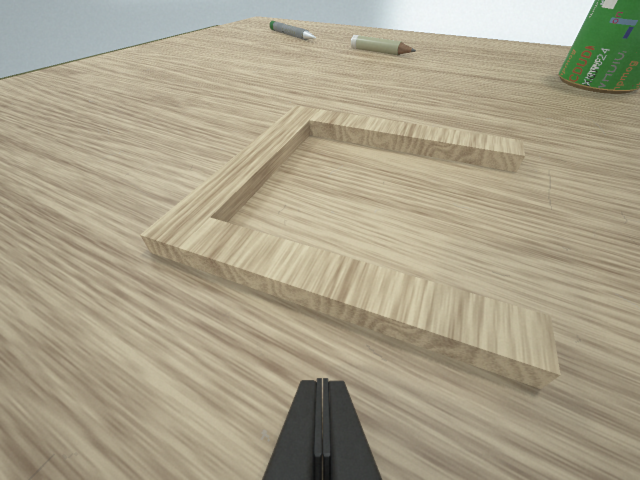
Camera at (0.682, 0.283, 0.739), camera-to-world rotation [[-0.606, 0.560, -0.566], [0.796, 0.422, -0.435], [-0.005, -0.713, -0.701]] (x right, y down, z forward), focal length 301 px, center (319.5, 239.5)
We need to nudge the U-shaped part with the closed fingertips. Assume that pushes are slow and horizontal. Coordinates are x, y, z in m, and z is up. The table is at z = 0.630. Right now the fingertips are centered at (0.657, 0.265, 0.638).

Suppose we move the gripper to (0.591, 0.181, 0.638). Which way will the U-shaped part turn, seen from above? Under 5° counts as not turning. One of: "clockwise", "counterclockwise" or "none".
clockwise

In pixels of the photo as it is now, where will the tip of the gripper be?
(273, 200)

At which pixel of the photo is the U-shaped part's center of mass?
(334, 180)

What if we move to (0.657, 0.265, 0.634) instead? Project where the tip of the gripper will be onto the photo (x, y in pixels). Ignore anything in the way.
(323, 409)

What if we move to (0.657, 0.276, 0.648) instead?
(355, 419)

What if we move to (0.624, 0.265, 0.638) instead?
(376, 326)
